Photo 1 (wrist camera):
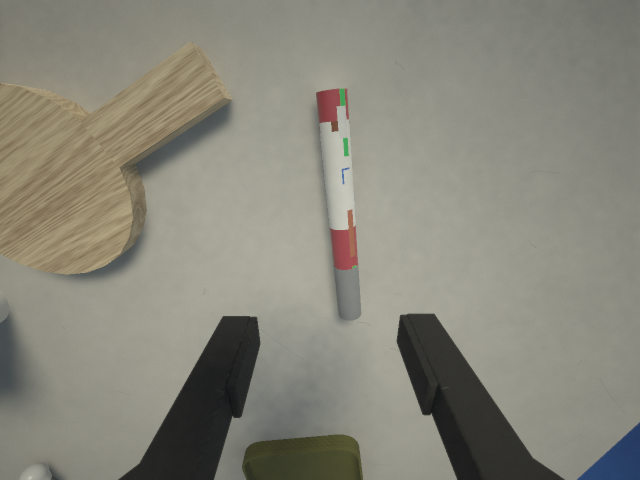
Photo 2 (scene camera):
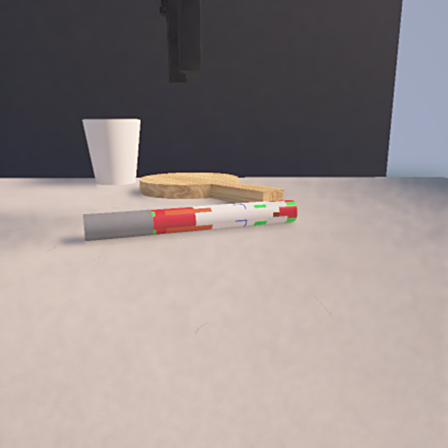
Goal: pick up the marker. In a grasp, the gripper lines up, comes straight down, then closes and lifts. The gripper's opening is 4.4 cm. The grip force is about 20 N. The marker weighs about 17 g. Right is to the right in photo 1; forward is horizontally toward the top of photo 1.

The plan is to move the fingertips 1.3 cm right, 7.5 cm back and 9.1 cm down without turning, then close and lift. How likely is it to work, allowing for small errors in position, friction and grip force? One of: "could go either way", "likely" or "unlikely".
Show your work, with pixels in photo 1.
Open fingertips: [311, 322] and [370, 321]
Their height above the table: 0.5 cm
Way in: clear.
Between the pads: nothing. They close 0.5 cm to the side of it.
Answer: unlikely

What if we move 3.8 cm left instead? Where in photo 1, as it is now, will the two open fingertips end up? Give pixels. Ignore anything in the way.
[139, 330] and [278, 328]

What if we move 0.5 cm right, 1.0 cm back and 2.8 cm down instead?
[286, 302] and [389, 300]

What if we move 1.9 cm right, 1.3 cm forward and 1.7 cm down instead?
[317, 267] and [441, 265]

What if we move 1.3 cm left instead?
[217, 329] and [355, 328]
